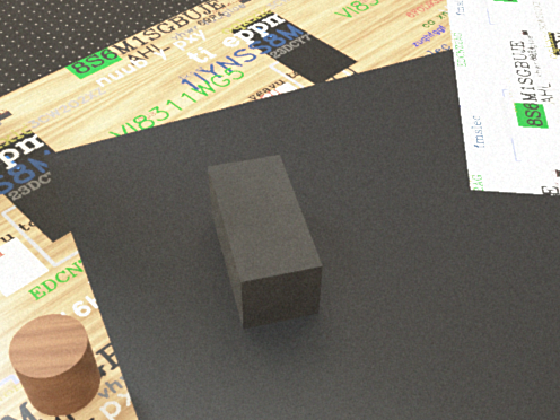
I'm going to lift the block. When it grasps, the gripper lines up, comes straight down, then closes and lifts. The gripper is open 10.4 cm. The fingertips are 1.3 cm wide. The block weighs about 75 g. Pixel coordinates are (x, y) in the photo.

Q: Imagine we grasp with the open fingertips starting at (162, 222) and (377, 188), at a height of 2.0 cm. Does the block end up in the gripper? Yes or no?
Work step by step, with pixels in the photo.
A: Way in: clear.
The fingers overlap it by 1.3 cm from their tips.
Width at the pads: 3.5 cm
Once gripped, the pads press on it about 5° from head-on.
Weight: about 75 g
Center of mass: (262, 238), 1.6 cm horizontally from the middle of where it's gripped
The pads can hold that.
Answer: Yes
